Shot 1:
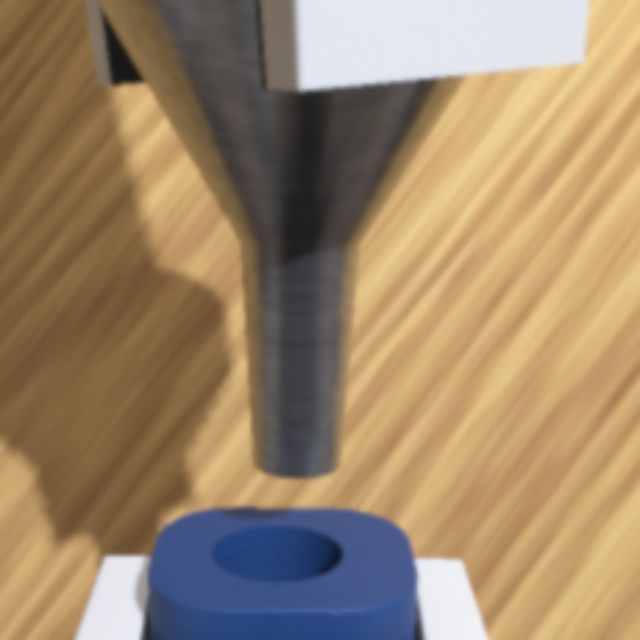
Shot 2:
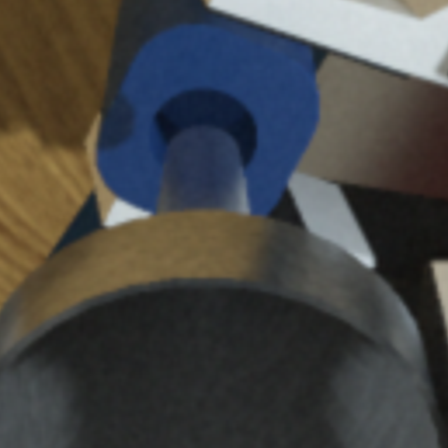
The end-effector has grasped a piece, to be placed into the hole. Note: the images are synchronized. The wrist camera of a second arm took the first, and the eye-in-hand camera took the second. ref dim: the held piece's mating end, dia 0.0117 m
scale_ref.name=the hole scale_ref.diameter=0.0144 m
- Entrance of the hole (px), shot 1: (277, 552)
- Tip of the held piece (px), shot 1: (296, 463)
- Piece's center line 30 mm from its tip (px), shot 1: (301, 164)
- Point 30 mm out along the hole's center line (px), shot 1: (280, 273)
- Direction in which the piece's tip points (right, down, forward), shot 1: [-0.01, 0.92, 0.40]
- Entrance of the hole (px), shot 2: (203, 138)
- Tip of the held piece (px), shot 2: (202, 159)
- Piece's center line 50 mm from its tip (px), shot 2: (203, 423)
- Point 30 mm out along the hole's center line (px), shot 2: (202, 260)
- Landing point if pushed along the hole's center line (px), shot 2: (203, 123)
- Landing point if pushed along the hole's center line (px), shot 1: (295, 548)

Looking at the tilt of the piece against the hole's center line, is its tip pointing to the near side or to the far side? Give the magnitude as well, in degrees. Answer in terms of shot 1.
Far side, 0.3°

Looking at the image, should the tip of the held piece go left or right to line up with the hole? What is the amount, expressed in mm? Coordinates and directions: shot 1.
Left, 1.9 mm

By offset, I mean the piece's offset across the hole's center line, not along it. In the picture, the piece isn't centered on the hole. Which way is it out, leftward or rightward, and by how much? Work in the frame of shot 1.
Rightward, 1.9 mm

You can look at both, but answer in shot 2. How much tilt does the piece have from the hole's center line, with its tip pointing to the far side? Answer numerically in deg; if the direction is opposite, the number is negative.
-0.2

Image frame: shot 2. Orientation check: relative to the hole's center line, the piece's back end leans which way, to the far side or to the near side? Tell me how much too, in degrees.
Far side, 0.2°
